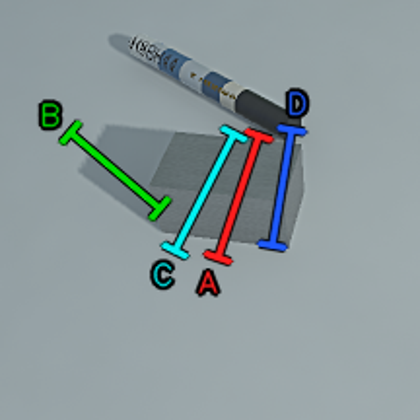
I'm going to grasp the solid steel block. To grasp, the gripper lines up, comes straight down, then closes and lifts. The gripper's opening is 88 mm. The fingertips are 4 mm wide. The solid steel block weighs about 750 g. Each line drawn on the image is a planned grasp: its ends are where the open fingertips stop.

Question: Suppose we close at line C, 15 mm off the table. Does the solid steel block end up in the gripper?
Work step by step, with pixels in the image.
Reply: Open fingertips: (175, 250) and (233, 134)
Way in: clear.
The fingers overlap it by 19 mm from their tips.
Width at the pads: 41 mm
Once gripped, the pads press on it head-on.
Weight: about 750 g
Center of mass: (230, 188), 13 mm horizontally from the middle of where it's gripped
The pads can hold that.
Answer: Yes
